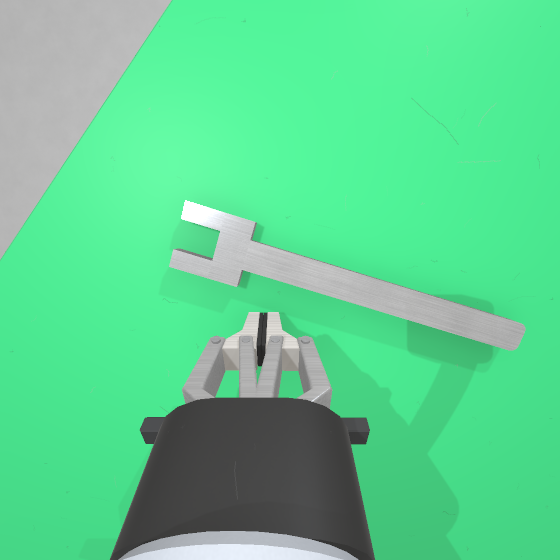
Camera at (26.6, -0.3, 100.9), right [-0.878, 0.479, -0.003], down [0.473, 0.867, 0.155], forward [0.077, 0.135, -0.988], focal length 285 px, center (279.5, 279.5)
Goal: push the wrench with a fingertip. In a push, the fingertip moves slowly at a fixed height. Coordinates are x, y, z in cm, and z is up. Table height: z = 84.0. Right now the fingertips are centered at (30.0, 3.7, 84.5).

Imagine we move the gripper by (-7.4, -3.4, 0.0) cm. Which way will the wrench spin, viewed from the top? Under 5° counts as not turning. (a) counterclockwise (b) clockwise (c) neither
b

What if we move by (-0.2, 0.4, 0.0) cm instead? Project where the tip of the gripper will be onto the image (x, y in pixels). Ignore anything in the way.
(269, 327)

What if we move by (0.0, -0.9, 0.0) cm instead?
(256, 310)

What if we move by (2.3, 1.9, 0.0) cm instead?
(245, 366)
